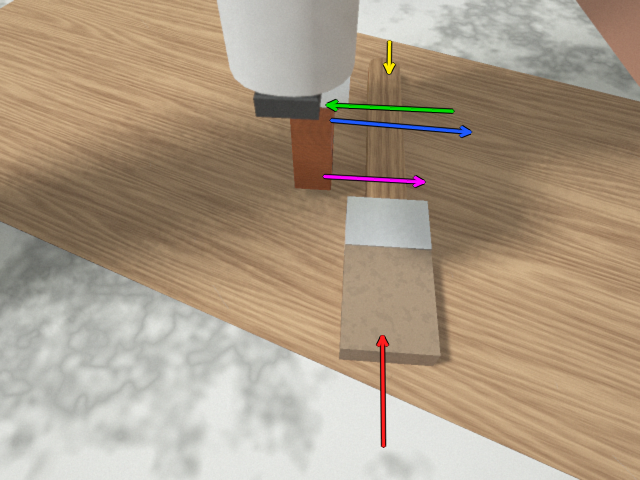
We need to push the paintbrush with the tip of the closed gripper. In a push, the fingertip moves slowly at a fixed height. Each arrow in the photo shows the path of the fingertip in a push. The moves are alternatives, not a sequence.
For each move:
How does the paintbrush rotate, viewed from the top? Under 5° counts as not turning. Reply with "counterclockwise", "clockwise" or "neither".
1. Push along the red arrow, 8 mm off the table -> neither
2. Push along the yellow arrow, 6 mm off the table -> neither
